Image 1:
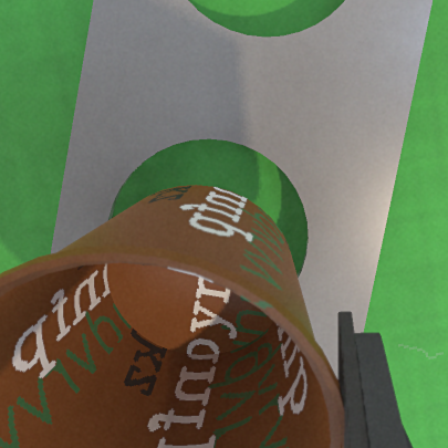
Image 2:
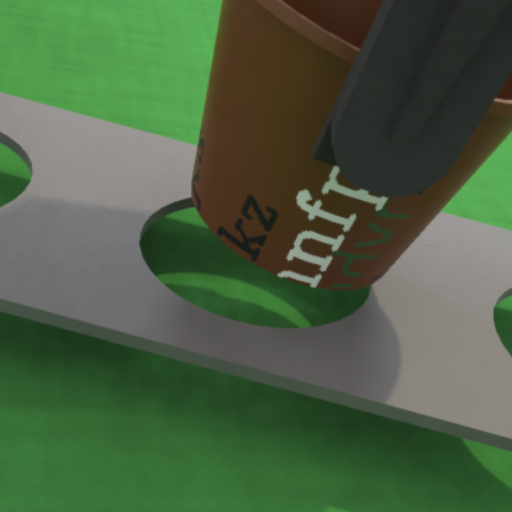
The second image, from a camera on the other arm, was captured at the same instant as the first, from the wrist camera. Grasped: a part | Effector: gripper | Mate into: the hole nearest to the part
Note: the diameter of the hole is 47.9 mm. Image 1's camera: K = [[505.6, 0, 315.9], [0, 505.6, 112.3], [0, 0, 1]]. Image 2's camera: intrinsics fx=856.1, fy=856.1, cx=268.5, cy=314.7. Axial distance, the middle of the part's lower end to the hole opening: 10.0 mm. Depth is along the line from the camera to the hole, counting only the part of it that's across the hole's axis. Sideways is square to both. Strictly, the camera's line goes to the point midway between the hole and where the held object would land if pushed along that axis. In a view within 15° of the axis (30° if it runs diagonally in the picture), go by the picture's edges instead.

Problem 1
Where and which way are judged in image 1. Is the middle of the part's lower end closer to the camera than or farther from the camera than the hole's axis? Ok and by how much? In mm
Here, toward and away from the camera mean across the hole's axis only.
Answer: farther, 4.8 mm

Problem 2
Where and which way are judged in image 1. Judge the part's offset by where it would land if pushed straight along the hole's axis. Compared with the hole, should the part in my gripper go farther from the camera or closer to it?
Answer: It should go closer to the camera.

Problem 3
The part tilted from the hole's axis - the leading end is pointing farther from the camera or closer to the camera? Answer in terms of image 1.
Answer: closer

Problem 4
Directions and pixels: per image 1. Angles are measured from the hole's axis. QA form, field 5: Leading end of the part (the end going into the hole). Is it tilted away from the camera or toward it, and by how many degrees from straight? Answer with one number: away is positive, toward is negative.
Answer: -10°
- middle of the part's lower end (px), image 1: (199, 274)
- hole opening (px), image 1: (208, 237)
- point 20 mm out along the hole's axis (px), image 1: (194, 269)
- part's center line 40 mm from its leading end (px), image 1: (140, 424)
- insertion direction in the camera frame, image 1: [-0.07, -0.07, 1.00]
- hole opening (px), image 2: (257, 254)
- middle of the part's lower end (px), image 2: (292, 218)
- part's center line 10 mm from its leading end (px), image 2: (312, 176)
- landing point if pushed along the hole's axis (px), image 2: (281, 260)
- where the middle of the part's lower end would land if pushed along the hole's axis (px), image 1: (206, 258)

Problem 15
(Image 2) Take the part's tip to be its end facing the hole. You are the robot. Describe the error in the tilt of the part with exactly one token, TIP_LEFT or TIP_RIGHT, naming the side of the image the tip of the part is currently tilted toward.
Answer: TIP_LEFT

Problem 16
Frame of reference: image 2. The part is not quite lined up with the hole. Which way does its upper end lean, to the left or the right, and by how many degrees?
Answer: To the right, 10°
